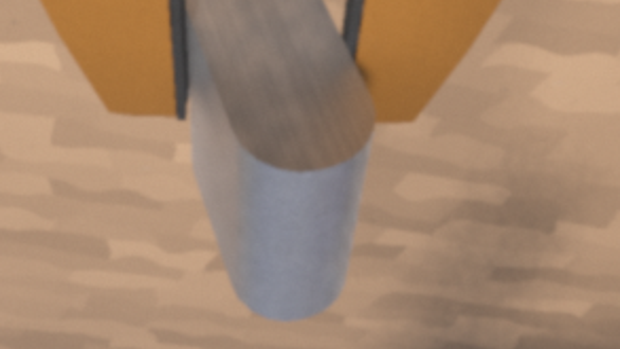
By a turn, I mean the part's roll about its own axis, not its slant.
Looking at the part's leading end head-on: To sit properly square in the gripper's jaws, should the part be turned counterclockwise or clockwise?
Counterclockwise

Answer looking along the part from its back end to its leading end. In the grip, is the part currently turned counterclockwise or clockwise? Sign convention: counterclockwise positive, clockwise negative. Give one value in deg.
19.2

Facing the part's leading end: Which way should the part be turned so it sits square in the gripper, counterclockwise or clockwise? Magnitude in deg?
Counterclockwise, 19.2 degrees
